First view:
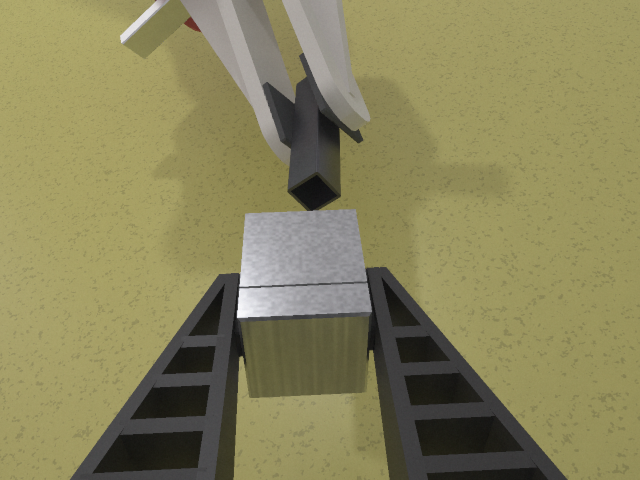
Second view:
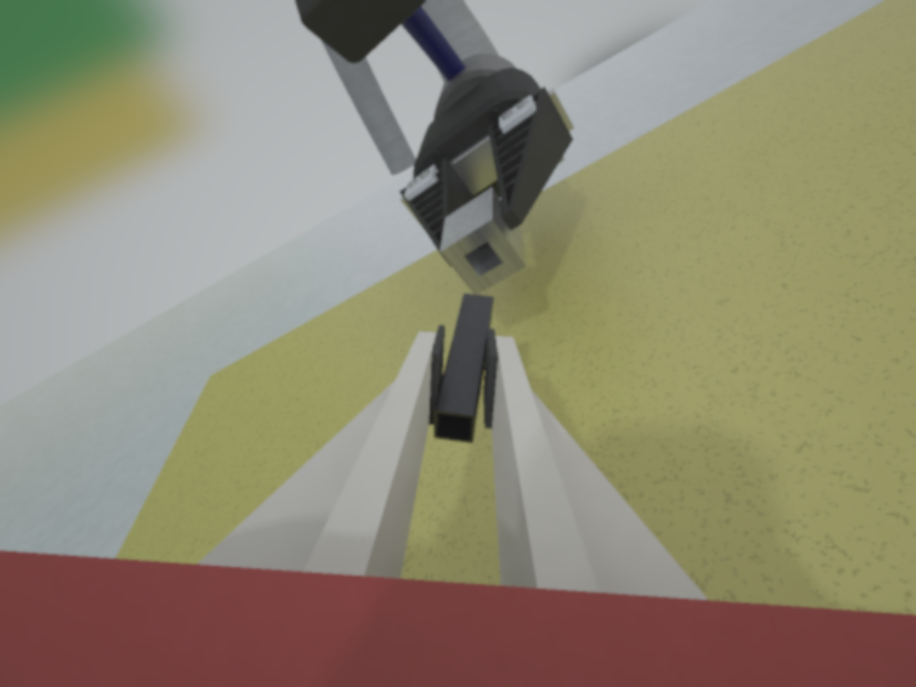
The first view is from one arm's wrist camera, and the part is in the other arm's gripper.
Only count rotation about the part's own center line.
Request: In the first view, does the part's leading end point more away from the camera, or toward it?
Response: Toward

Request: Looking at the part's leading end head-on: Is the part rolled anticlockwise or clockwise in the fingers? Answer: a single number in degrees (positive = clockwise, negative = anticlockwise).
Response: 0
